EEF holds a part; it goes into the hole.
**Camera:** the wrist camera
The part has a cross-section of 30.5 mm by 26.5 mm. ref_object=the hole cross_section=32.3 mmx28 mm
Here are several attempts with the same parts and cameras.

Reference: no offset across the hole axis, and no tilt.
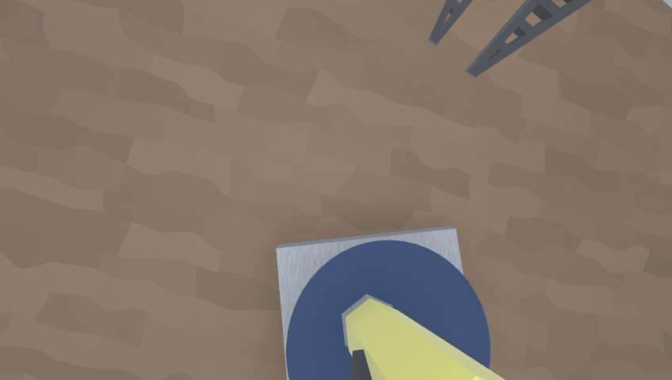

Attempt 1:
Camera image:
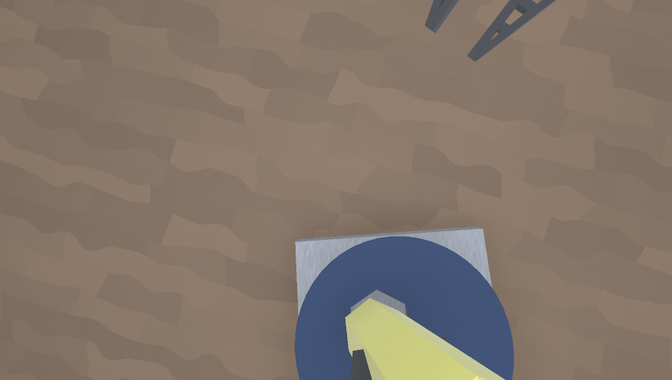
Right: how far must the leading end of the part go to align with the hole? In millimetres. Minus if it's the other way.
3.4
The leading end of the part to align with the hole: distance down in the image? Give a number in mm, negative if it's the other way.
-2.5
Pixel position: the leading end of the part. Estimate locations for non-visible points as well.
(373,329)

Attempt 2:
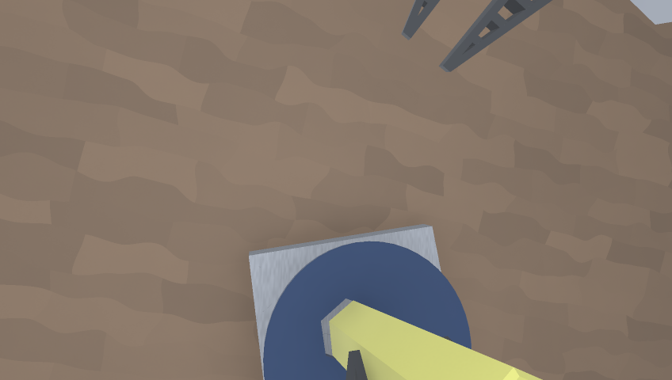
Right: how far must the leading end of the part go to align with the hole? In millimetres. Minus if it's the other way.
-2.0
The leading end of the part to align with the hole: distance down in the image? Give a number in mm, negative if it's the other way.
0.2
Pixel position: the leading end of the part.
(356,332)

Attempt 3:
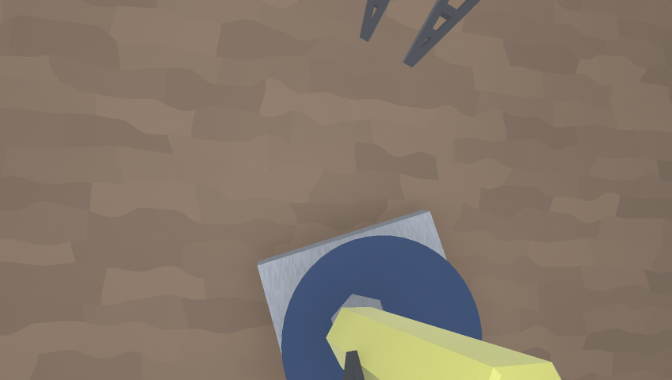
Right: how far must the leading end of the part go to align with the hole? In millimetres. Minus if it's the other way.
4.7
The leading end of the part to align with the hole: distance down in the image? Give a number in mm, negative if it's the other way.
-2.7
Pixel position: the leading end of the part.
(355,335)

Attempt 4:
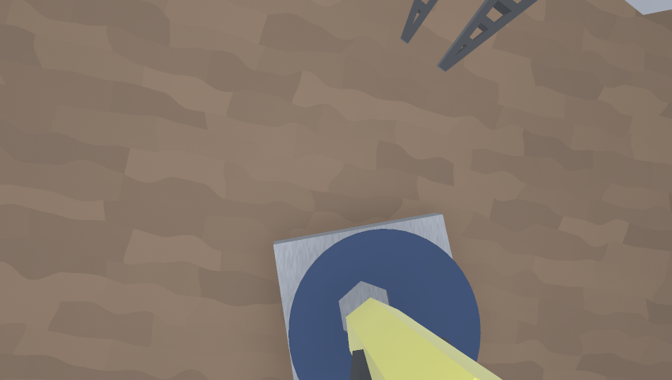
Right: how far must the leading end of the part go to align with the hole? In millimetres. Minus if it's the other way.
-0.2
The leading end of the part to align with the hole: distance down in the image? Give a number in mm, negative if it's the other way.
-5.5
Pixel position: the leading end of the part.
(373,328)

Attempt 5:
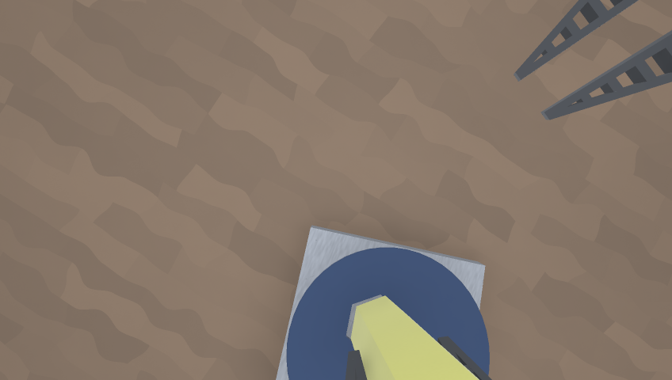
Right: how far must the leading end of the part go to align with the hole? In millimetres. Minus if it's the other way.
-0.5
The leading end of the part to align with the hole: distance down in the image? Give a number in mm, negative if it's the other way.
2.0
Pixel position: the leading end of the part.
(379,326)

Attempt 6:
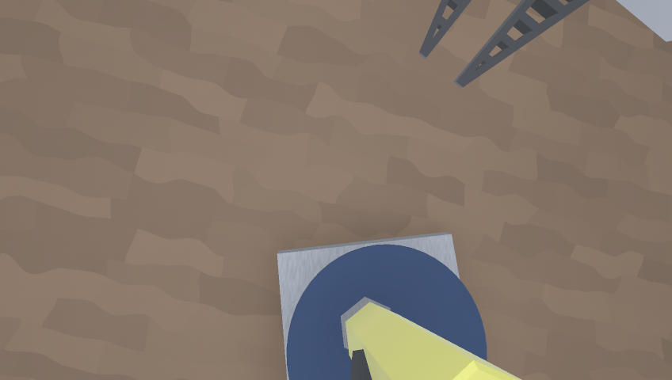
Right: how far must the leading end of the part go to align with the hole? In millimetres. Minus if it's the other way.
-0.1
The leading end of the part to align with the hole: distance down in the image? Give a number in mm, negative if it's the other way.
-0.4
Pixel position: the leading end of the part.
(373,333)

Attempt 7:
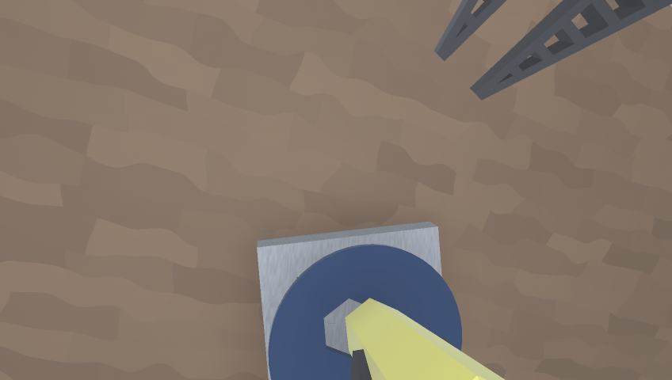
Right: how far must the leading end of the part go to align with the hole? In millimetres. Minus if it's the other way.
-8.0
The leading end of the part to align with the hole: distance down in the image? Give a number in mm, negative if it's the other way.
4.1
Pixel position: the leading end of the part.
(373,329)
